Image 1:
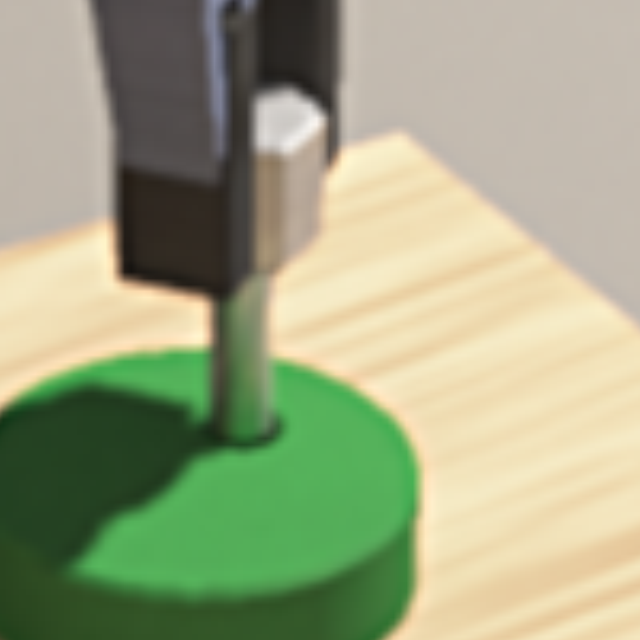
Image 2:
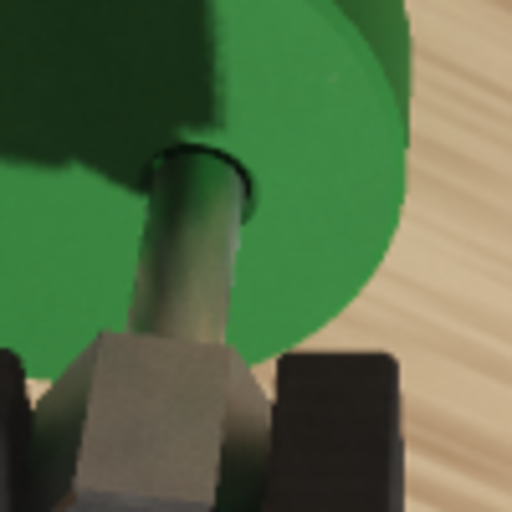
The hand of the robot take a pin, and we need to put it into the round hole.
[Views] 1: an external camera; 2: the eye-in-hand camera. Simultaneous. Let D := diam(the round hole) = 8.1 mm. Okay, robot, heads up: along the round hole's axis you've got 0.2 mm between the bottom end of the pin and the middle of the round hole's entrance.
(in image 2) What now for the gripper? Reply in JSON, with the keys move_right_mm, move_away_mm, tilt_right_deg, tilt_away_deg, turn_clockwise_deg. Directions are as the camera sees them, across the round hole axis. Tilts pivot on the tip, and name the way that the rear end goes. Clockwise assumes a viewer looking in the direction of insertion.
{"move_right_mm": 0.1, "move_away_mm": 0.3, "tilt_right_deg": 0, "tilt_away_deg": 0, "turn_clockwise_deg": 0}
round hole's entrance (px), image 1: [242, 426]
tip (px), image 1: [239, 424]
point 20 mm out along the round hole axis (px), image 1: [243, 270]
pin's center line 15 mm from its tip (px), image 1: [240, 308]
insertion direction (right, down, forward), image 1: [0.03, 0.84, 0.54]
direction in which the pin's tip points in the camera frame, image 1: [0.03, 0.84, 0.54]
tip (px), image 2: [197, 189]
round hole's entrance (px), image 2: [197, 191]
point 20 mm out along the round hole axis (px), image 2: [170, 374]
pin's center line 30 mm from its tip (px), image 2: [153, 476]
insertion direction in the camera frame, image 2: [0.00, -0.54, 0.84]
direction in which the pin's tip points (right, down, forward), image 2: [0.00, -0.54, 0.84]
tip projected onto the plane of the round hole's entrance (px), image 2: [197, 187]
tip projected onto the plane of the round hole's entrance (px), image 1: [239, 426]
